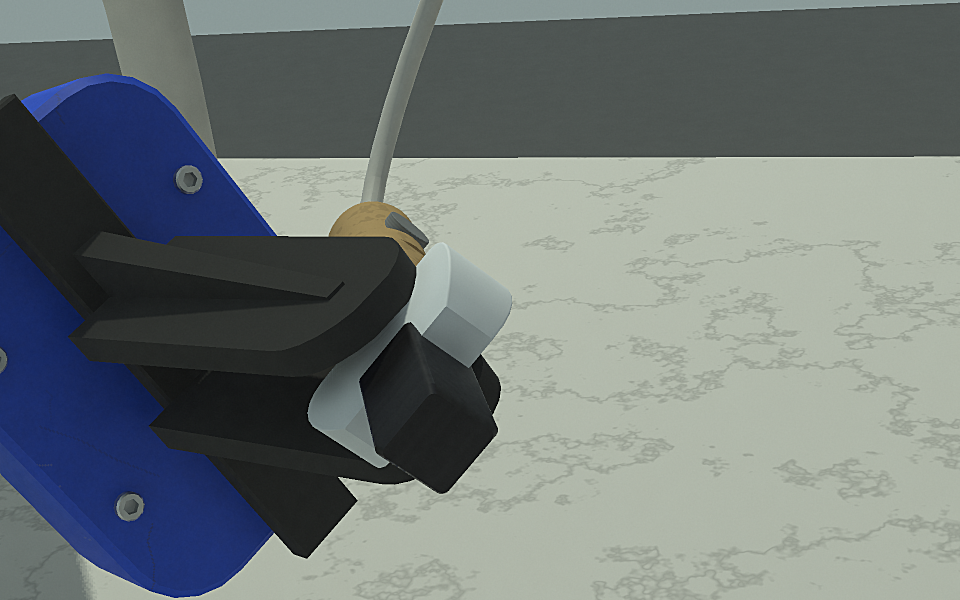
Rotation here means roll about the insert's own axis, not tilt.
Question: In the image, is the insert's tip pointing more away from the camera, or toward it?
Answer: toward
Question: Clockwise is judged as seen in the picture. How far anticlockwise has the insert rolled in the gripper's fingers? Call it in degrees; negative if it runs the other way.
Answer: 17
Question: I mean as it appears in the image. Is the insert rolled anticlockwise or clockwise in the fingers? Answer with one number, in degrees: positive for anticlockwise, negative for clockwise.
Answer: 17
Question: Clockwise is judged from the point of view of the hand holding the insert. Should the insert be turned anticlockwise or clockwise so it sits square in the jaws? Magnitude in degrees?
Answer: anticlockwise, 17 degrees
